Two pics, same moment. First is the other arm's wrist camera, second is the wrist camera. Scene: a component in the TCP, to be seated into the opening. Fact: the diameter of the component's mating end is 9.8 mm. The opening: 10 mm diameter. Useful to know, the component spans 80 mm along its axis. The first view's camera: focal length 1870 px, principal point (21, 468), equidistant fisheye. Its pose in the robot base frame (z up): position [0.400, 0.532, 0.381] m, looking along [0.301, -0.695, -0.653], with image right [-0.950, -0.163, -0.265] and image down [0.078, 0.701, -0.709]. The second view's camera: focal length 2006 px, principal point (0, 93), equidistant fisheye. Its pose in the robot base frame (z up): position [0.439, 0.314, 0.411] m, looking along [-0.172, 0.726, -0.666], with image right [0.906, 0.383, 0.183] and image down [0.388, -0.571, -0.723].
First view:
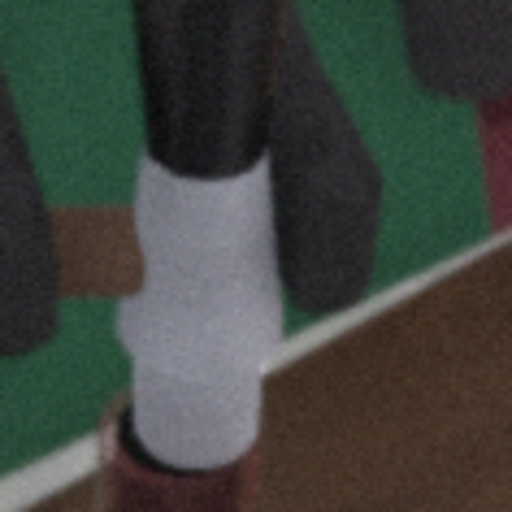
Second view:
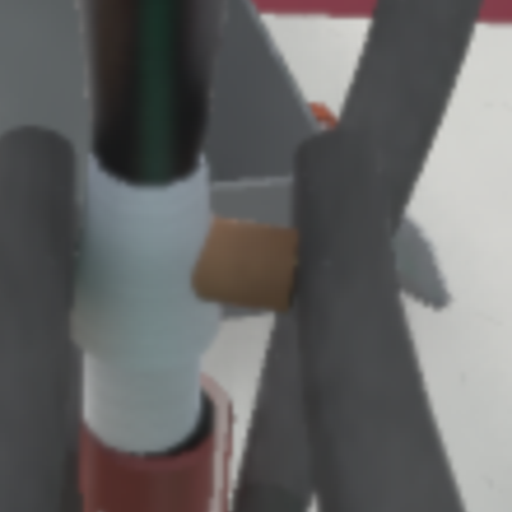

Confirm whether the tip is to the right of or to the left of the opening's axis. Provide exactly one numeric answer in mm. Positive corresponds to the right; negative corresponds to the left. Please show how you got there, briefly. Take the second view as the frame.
Tip at (140, 413), opening at (158, 415)
Gap along the axis ≈ 0.3 mm
Pushed straight in, it lands at (140, 415)
Its miss has a component of 17.2 px to the left
Scale that way ≈ 11.86 px/mm
Offset = 17.2 / 11.86 = 1.5 mm
=> -1.5

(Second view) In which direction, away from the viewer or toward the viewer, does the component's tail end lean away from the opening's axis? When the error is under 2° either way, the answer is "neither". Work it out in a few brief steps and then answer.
Tip at (140, 413)
30 mm back along its center line: (149, 129)
If it were straight, that would be at (144, 134)
The difference has a component of 5.0 px away from the viewer
At about 8.36 px/mm, that's 5.0 / 8.36 = 0.6 mm
Its tail end leans asin(0.6 / 30) = 1° that way, so its tip points toward the viewer
=> neither
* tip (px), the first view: (196, 426)
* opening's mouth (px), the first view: (178, 431)
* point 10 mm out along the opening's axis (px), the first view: (181, 336)
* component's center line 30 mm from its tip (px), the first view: (206, 118)
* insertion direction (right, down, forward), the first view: [0.03, 0.71, 0.71]
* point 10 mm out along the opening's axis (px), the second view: (160, 330)
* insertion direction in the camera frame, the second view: [0.04, 0.79, 0.61]
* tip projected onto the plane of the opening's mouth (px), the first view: (196, 429)
